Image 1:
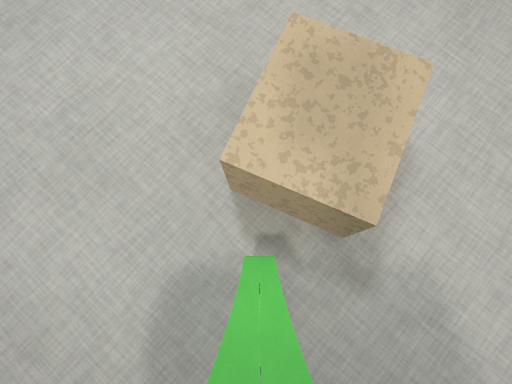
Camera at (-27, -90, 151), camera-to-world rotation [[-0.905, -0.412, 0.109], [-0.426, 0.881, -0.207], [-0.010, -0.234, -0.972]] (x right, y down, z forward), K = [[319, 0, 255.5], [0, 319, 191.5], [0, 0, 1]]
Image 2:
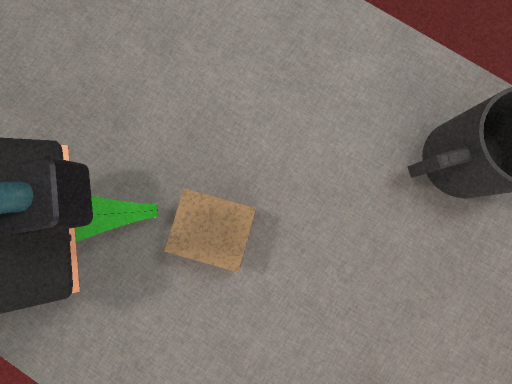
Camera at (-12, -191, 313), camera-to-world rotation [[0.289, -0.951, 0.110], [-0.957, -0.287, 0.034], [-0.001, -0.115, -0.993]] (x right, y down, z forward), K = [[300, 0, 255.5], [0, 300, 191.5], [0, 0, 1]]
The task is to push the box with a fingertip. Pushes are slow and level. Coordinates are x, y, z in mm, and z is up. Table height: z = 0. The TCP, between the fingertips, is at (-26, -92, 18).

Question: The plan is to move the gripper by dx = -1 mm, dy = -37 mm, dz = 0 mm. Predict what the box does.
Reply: It slides along with almost no turn.

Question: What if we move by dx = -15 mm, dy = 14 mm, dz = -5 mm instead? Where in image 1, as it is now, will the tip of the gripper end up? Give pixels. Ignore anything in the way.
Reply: (276, 310)
